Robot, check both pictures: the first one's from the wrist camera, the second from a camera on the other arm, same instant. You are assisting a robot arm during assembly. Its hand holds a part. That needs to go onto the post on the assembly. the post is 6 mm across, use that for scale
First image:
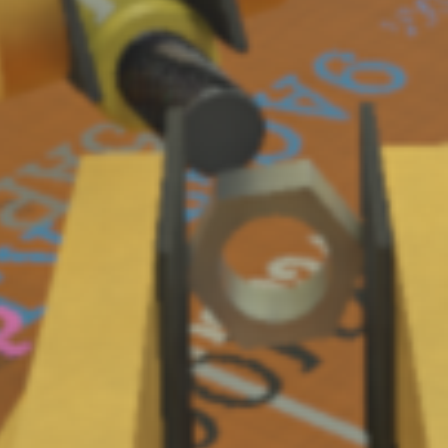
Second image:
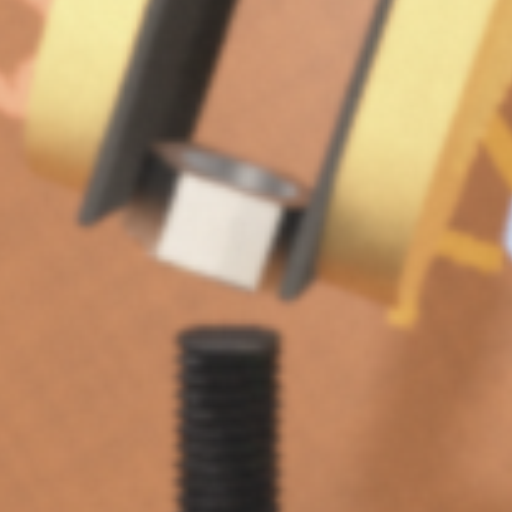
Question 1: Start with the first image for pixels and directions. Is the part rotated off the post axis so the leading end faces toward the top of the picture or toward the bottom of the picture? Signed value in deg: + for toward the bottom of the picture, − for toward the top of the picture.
-1
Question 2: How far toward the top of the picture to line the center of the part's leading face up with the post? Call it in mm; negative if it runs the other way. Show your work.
Leading end at (274, 238), post at (222, 134)
Gap along the axis ≈ 2.8 mm
Pushed straight on, it lands at (260, 223)
Its miss has a component of 93.2 px toward the bottom of the picture
Scale that way ≈ 15.49 px/mm
Offset = 93.2 / 15.49 = 6.0 mm
So: 6.0
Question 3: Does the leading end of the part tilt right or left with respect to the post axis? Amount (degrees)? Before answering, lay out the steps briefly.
Leading end at (274, 238)
10 mm back along its center line: (276, 300)
If it were straight, that would be at (330, 295)
The difference has a component of 51.4 px left
At about 16.56 px/mm, that's 51.4 / 16.56 = 3.1 mm
Its rear end leans asin(3.1 / 10) = 18° that way, so its leading end points right
So: Right, 18 degrees
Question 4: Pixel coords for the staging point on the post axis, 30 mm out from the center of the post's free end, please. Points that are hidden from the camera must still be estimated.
(399, 305)
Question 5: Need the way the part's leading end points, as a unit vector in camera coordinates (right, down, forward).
[0.00, -0.23, 0.97]
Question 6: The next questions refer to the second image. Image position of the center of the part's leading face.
(211, 260)
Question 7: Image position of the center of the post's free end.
(228, 333)
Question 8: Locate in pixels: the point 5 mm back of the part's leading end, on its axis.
(239, 176)
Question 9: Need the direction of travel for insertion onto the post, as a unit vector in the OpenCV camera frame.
[0.00, 0.99, 0.17]
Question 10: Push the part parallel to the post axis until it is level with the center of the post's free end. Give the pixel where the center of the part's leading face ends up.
(211, 310)
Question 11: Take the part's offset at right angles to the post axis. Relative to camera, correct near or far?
Near
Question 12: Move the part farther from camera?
No
